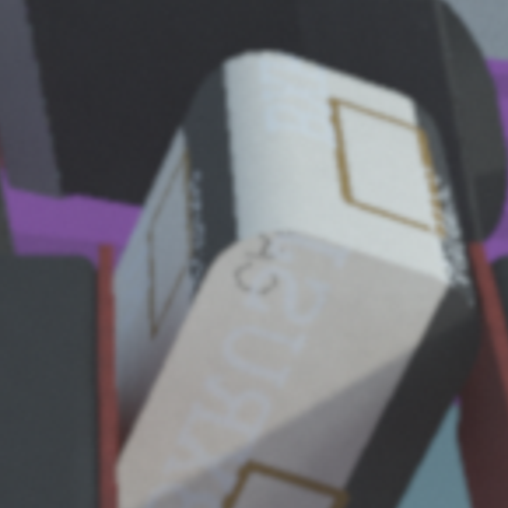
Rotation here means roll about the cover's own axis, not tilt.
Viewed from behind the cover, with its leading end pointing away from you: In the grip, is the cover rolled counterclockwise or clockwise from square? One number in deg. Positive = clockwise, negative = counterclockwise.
21
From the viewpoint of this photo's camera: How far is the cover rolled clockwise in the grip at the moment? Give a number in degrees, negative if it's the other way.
21
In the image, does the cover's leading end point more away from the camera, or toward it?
away
